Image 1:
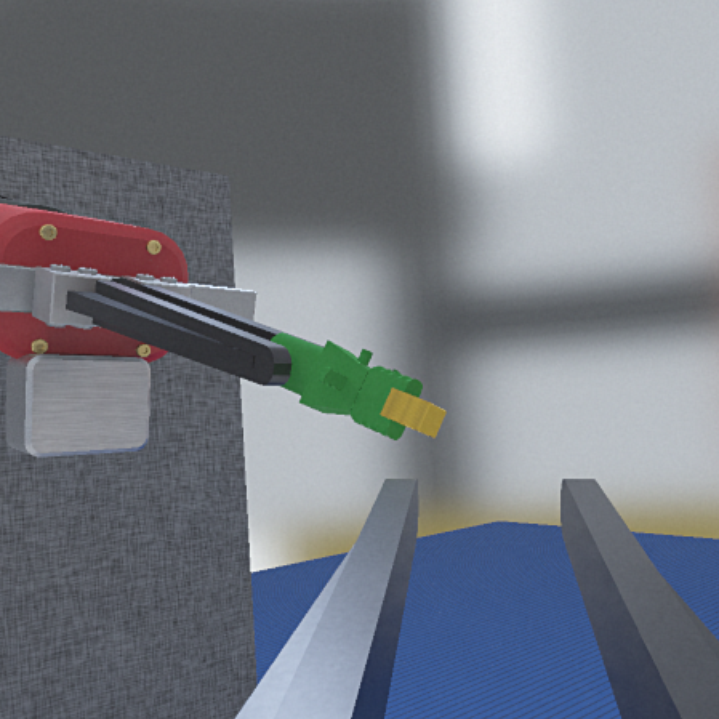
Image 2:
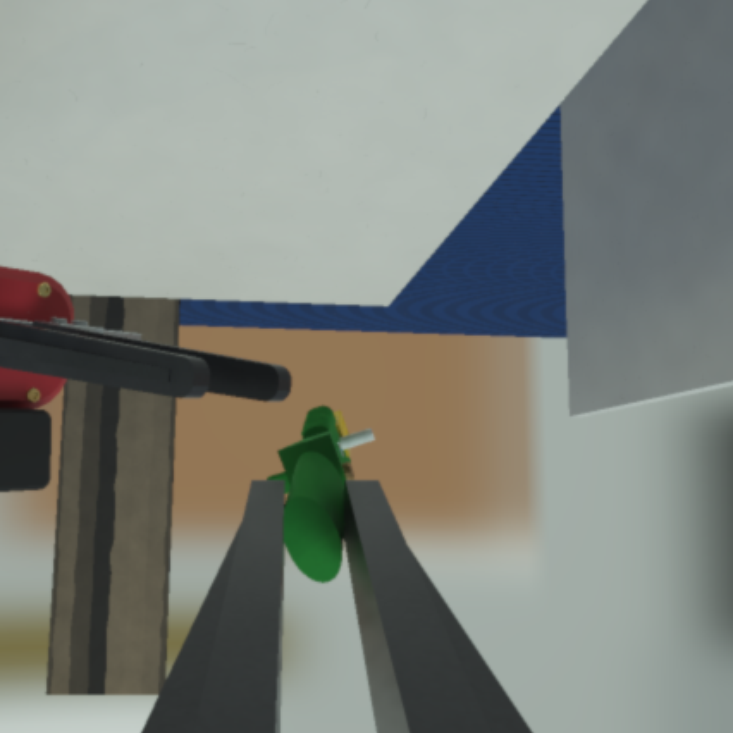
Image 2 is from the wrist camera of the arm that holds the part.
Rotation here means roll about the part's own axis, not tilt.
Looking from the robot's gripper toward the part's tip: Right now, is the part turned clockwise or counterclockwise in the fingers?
counterclockwise
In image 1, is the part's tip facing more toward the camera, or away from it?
toward
